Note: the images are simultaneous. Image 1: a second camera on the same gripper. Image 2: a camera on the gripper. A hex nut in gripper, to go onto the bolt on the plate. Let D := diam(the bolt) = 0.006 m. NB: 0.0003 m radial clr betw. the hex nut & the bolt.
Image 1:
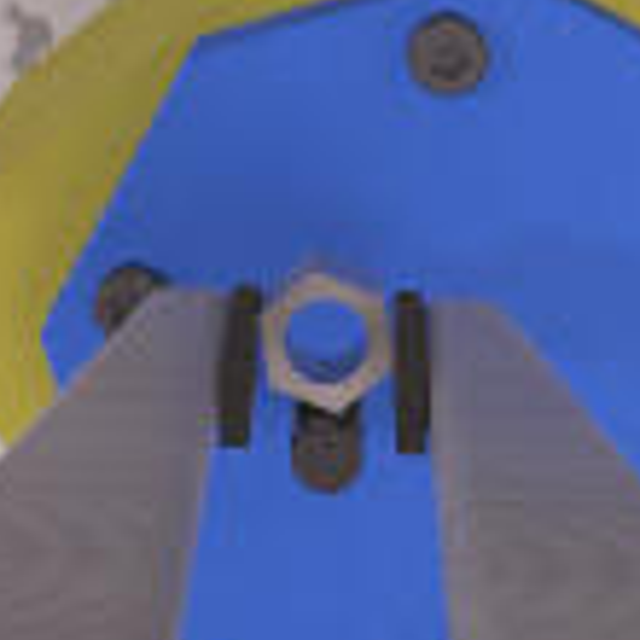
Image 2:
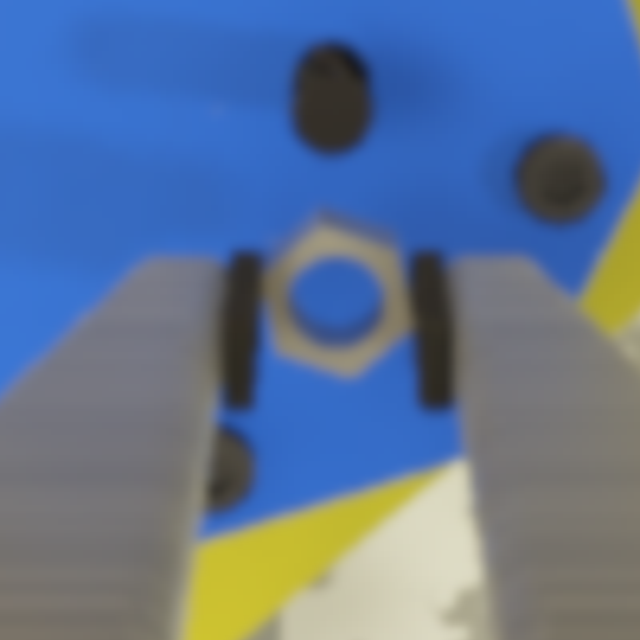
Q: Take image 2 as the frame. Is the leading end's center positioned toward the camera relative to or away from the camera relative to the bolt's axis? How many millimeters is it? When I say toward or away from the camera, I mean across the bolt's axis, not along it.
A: 12 mm away

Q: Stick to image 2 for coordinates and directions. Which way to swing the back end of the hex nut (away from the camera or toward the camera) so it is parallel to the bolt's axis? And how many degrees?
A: 0.0°
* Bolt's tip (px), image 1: (327, 460)
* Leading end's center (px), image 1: (327, 316)
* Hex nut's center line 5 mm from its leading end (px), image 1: (326, 341)
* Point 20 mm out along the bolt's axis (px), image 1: (323, 595)
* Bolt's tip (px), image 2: (331, 116)
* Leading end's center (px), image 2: (336, 280)
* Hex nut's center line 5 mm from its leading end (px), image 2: (336, 302)
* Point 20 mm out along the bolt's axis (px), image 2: (331, 194)
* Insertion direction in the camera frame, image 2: [0.00, -0.16, 0.99]
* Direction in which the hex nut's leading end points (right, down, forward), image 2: [0.00, -0.16, 0.99]
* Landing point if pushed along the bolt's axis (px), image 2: (336, 279)
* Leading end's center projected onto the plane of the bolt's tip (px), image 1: (327, 315)
